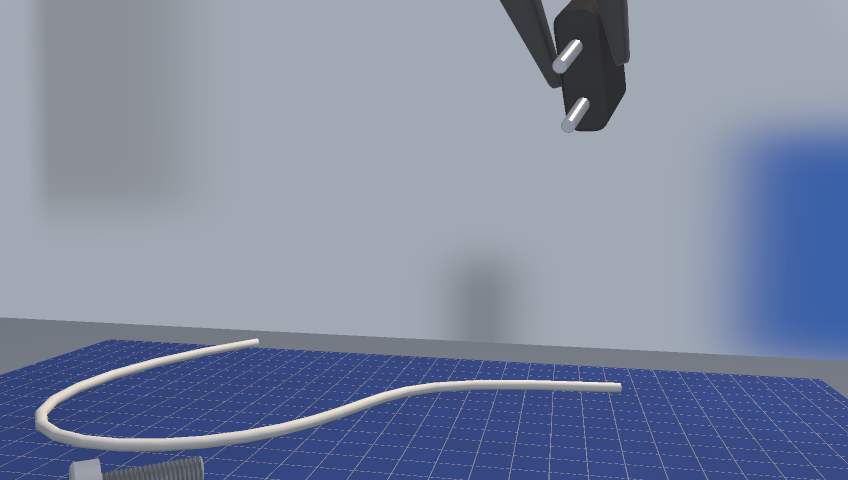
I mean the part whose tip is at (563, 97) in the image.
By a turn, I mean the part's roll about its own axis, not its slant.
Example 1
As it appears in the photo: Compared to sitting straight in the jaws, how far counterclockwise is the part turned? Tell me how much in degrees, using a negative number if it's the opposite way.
-15

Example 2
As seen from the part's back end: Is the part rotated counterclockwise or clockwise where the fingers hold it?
counterclockwise

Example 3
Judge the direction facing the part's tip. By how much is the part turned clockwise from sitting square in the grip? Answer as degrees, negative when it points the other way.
15

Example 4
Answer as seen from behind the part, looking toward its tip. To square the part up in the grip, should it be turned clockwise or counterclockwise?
clockwise
